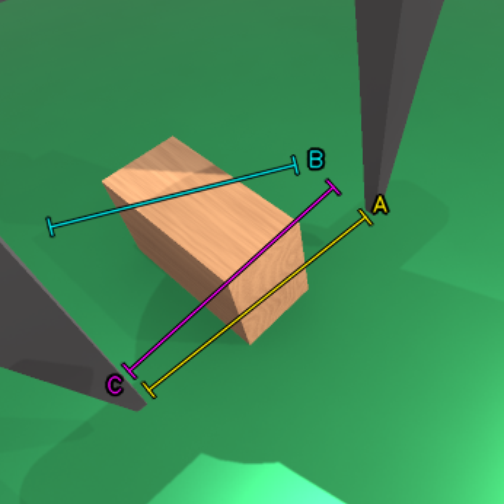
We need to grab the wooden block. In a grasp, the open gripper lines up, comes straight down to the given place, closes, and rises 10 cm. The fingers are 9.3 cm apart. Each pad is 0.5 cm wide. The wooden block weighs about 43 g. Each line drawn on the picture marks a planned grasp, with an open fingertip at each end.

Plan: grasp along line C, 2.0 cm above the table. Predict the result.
It's held firmly, and lifts cleanly.
